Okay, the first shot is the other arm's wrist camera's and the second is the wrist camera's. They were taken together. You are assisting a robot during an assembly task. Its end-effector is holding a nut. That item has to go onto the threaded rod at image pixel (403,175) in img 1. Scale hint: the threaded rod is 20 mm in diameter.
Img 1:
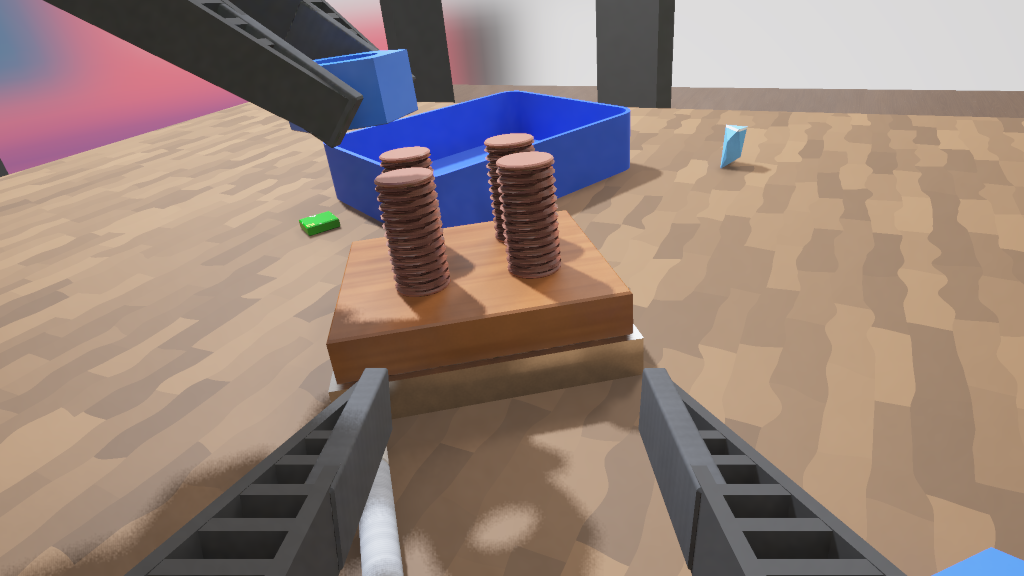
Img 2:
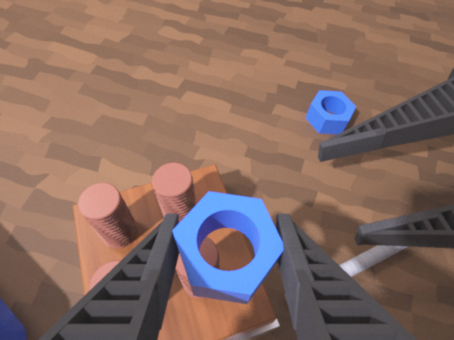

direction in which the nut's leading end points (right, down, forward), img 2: [-0.03, 0.52, 0.86]
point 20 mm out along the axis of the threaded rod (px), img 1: x=391, y=111
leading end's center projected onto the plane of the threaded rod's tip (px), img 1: x=369, y=187
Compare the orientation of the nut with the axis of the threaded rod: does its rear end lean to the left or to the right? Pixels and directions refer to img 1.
left
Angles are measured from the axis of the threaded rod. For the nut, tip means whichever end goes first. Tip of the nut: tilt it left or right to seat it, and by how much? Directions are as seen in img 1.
Left by 2°
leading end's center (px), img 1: x=355, y=120
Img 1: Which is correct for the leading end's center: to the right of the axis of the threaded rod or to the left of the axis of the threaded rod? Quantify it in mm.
left, 11 mm
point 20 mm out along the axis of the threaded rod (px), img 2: x=192, y=238
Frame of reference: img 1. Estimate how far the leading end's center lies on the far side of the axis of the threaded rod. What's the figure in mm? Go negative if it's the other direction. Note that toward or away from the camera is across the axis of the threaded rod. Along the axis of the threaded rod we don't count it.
-9
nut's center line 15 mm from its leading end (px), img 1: x=342, y=66
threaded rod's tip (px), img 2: x=195, y=255
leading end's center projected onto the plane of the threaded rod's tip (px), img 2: x=226, y=270
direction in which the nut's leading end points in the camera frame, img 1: [0.12, 0.89, 0.43]
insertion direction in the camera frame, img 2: [-0.01, 0.54, 0.84]
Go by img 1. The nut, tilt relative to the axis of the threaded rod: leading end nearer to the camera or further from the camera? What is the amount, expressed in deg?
0°
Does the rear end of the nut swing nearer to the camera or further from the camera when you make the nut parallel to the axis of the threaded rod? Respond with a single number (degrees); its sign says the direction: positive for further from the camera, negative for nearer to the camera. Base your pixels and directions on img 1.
0
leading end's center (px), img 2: x=226, y=254
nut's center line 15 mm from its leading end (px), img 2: x=228, y=241
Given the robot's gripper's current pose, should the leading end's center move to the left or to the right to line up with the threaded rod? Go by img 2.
left
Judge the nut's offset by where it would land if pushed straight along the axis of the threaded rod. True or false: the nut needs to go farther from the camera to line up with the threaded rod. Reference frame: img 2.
True
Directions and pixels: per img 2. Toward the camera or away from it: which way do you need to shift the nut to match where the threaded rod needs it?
Away
